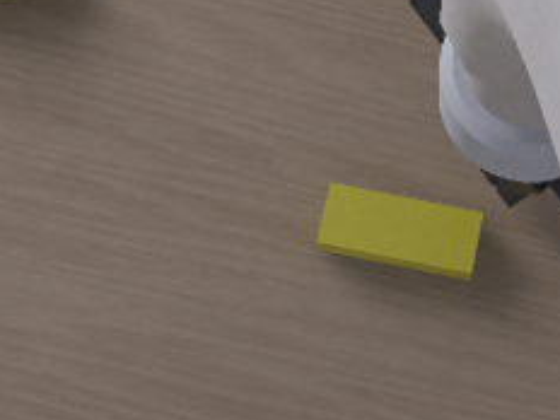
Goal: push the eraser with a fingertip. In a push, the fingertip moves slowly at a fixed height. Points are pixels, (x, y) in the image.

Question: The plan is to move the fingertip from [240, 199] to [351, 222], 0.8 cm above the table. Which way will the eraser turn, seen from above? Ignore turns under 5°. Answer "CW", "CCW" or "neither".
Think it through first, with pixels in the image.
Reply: In the image, it goes mostly right.
The center of mass is at [400, 231].
The push's line passes through the center of mass.
Pushing right, through the center of mass, slides it with almost no turn.
Answer: neither
